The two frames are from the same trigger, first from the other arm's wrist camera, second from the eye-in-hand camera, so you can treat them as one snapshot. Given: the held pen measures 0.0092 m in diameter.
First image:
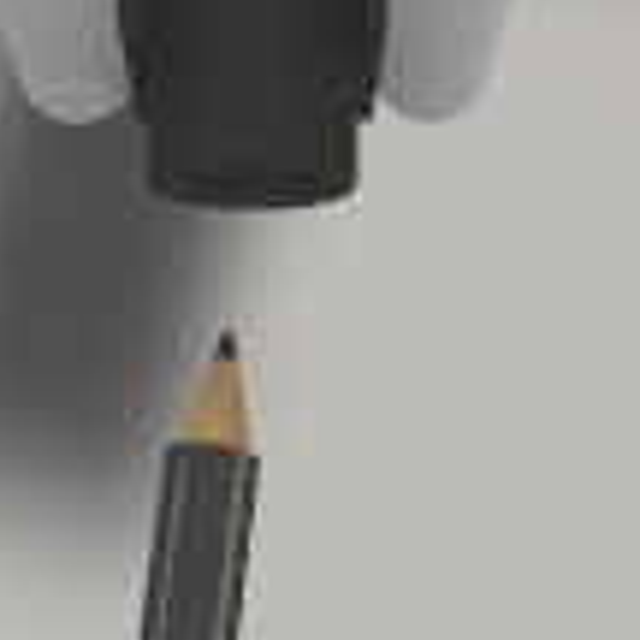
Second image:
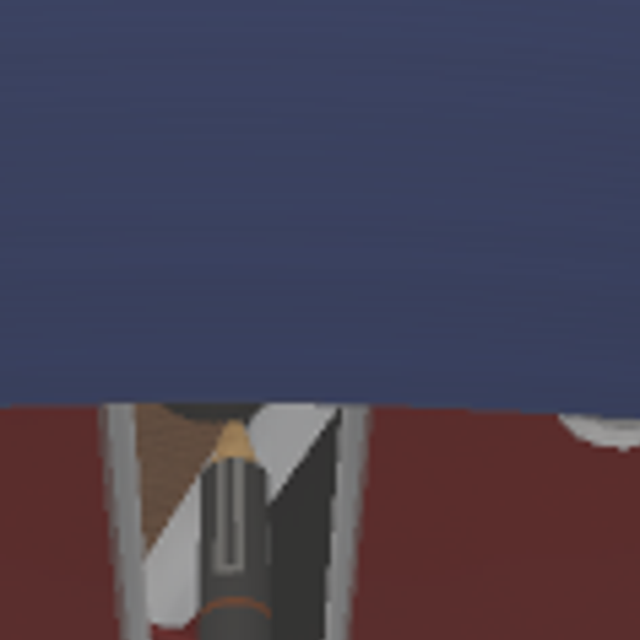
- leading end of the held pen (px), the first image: (228,332)
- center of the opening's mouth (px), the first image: (252,187)
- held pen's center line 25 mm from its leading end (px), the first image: (196,579)
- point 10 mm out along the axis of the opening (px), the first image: (251,287)
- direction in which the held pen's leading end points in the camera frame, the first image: [0.12, -0.92, 0.38]
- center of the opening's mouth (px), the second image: (214,368)
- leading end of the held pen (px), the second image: (234,412)
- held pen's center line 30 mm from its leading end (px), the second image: (234,578)
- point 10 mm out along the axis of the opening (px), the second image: (212,404)
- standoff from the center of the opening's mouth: 14 mm
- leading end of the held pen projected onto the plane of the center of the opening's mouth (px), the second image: (235,360)
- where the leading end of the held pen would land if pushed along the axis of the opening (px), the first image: (230,193)
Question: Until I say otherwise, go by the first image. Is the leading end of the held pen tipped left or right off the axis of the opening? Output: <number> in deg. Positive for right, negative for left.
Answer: +6
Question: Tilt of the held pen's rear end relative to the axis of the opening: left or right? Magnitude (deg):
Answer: left, 6°
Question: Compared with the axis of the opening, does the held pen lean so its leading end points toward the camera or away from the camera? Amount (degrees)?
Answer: away, 11°
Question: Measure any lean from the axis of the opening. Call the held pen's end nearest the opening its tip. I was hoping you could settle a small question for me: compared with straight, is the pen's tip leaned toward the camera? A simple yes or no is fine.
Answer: No
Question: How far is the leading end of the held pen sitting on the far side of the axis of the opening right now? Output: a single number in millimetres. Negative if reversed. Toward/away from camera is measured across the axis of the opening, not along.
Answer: +3
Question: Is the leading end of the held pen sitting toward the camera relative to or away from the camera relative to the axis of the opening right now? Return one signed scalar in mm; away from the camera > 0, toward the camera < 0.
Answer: +3
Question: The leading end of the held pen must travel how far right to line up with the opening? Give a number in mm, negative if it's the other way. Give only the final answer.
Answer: +2
